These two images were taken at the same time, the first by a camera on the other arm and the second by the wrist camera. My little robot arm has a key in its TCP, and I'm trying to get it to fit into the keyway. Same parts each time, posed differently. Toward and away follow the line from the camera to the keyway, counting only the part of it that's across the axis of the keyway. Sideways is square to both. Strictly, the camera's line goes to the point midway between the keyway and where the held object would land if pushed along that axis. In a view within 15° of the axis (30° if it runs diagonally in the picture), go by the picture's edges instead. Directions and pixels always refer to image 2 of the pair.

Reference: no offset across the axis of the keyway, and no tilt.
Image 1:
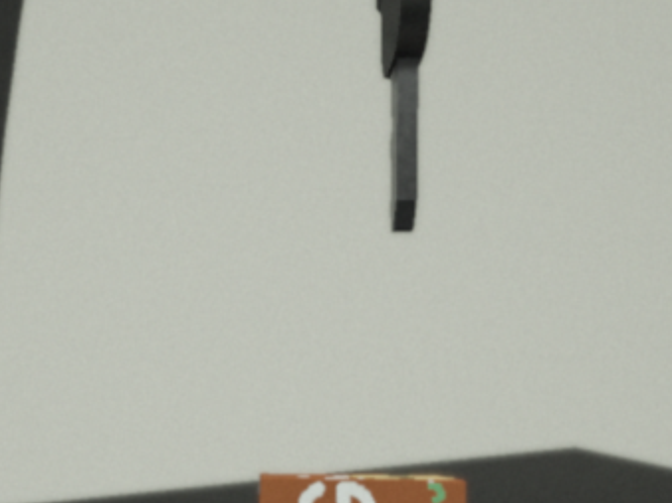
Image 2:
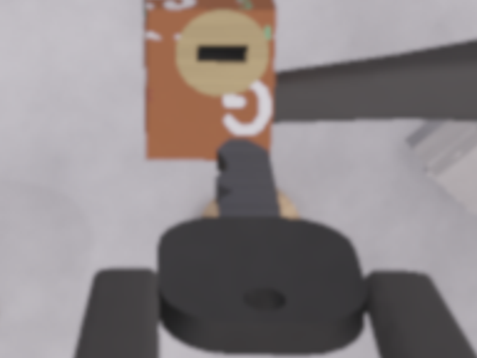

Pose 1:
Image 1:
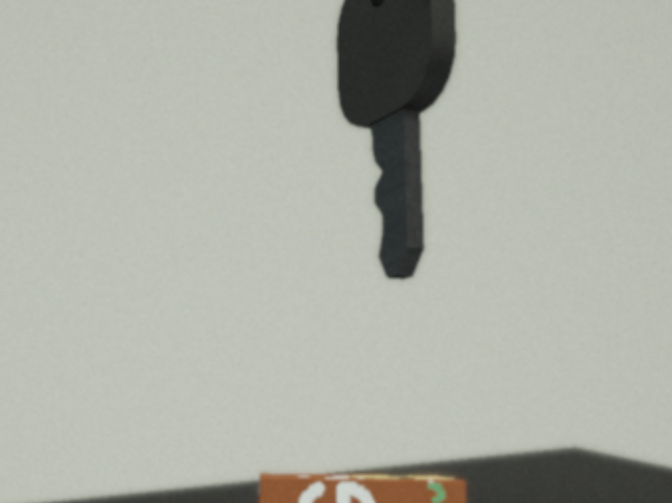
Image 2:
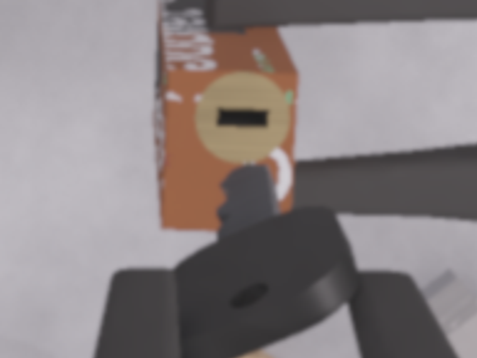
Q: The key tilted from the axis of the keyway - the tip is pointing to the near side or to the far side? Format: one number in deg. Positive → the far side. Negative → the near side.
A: -1
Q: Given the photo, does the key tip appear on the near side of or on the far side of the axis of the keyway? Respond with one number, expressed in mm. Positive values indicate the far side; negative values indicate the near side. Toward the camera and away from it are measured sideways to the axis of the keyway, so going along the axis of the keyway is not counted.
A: -0.5
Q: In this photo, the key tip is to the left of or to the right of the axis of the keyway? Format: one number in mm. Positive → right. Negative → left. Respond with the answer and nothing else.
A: -1.8
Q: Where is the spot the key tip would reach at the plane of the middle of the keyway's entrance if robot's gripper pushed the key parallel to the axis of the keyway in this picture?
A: (229, 117)
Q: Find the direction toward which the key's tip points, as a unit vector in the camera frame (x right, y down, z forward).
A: [0.07, -0.22, 0.97]

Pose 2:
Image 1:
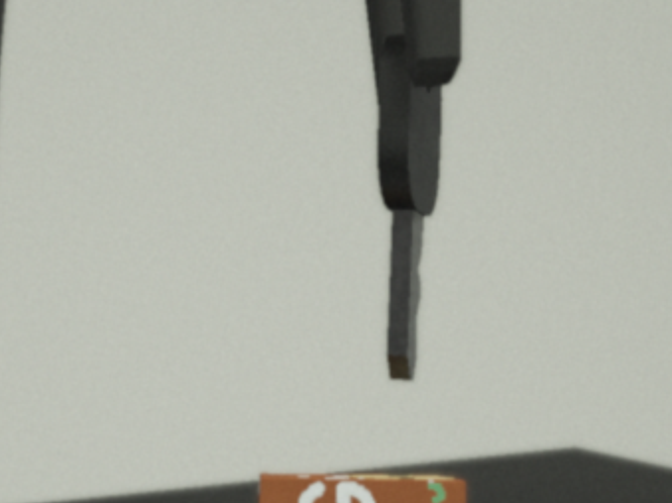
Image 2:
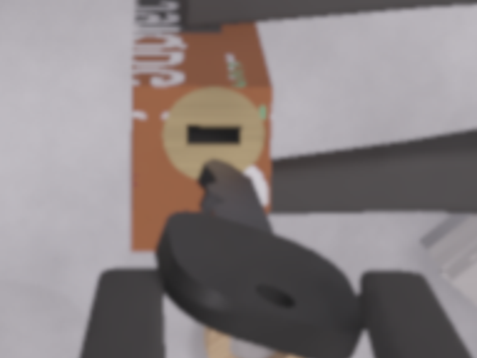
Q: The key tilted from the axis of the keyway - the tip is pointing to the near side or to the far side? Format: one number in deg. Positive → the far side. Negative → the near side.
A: 0
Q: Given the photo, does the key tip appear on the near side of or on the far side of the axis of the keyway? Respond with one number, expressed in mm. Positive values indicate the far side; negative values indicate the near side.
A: -0.1
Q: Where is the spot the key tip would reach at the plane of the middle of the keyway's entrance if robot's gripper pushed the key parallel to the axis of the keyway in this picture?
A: (213, 134)
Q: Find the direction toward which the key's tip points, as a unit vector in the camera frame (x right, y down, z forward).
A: [-0.04, -0.24, 0.97]

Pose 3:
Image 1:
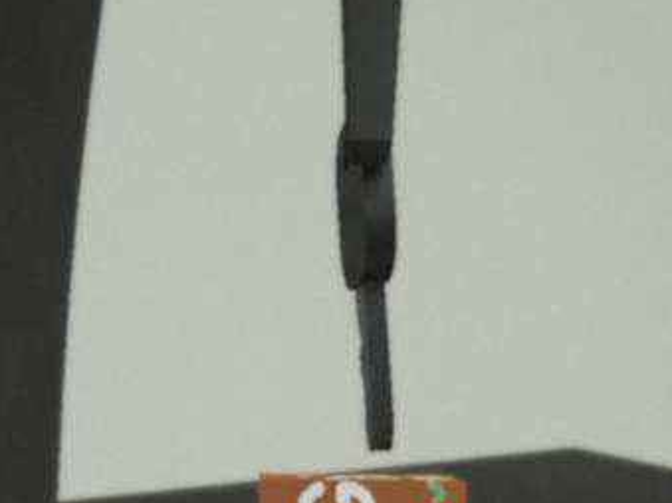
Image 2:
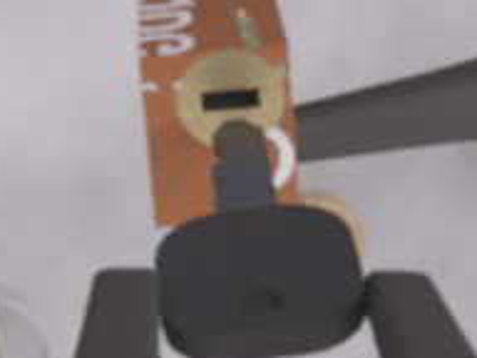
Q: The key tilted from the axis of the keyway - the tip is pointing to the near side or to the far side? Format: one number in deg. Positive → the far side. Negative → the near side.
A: -5
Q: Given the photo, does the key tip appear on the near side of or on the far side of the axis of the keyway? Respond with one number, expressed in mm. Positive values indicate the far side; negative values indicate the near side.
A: 2.3
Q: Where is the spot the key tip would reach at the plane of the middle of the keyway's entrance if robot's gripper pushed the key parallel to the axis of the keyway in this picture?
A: (231, 117)
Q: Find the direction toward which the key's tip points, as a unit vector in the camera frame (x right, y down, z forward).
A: [0.01, -0.40, 0.92]

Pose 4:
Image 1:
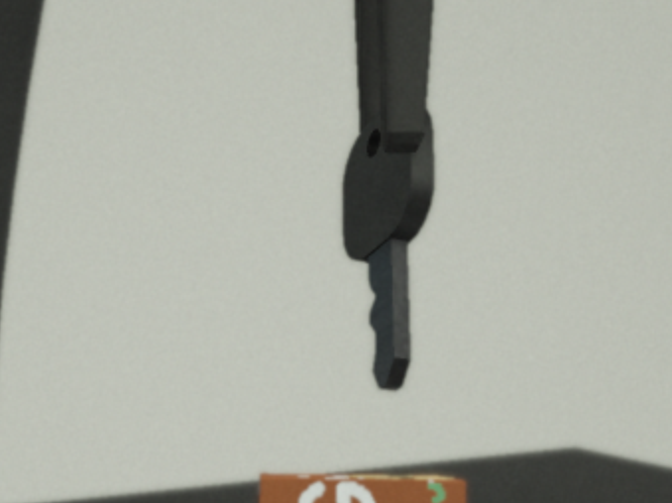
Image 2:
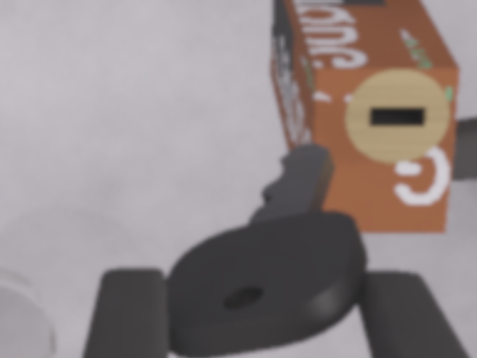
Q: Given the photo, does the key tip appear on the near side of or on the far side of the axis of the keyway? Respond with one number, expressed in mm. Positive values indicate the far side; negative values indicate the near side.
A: -4.6
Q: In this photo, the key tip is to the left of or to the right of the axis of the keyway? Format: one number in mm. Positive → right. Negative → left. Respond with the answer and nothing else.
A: -11.5
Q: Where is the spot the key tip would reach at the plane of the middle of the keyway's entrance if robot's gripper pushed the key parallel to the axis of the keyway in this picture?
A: (297, 113)
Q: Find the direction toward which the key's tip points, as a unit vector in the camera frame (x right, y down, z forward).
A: [0.30, -0.31, 0.90]
